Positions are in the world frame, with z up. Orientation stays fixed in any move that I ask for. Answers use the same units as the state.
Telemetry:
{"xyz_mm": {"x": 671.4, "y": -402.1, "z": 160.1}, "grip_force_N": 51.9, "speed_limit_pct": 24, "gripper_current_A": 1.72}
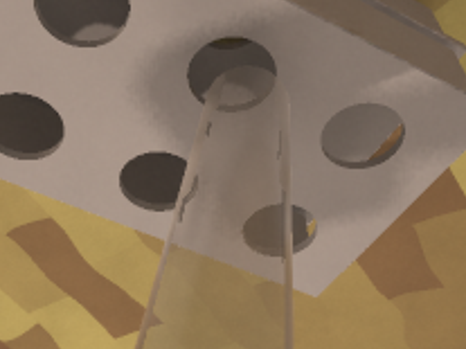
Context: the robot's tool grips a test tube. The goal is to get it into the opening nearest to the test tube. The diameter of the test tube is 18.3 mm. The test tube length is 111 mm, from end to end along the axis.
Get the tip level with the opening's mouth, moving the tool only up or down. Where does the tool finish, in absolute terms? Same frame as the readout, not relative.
{"x": 671.4, "y": -402.1, "z": 156.1}
